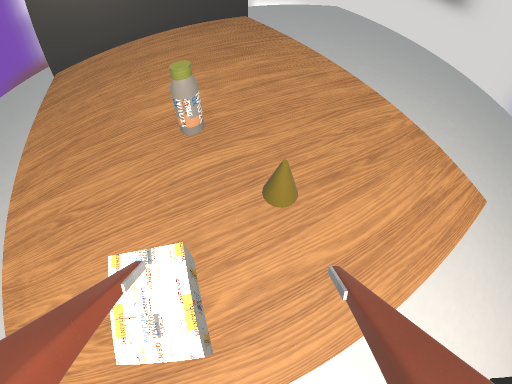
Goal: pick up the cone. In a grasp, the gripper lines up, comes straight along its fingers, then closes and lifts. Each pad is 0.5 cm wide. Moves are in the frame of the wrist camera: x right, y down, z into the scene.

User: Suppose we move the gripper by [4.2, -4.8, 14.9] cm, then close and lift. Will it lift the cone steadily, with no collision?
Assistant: Yes

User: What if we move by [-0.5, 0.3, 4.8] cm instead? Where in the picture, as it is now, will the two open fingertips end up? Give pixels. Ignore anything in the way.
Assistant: [166, 250] and [301, 253]

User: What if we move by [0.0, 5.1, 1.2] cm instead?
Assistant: [163, 330] and [316, 334]

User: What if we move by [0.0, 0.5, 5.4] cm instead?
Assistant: [176, 251] and [307, 253]

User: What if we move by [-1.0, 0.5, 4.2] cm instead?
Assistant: [158, 254] and [296, 258]
